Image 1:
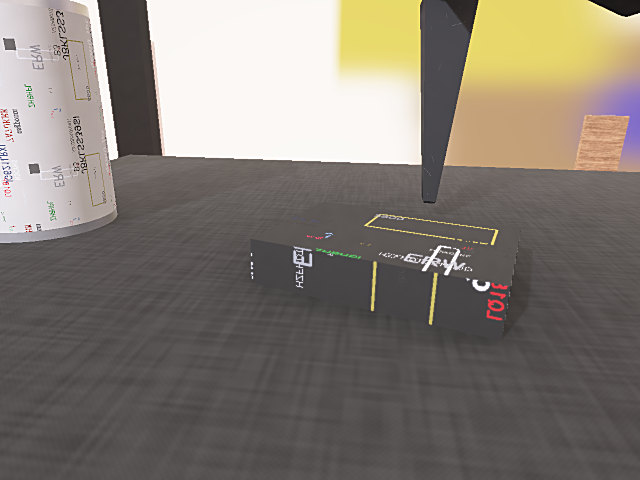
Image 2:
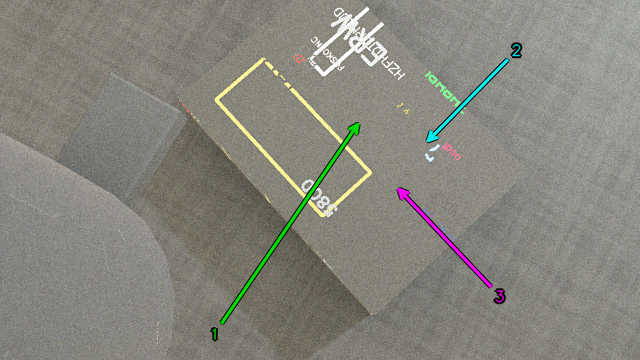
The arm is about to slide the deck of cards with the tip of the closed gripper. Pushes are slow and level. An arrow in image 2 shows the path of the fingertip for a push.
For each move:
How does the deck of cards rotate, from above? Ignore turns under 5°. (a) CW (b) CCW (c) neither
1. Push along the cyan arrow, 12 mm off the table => a
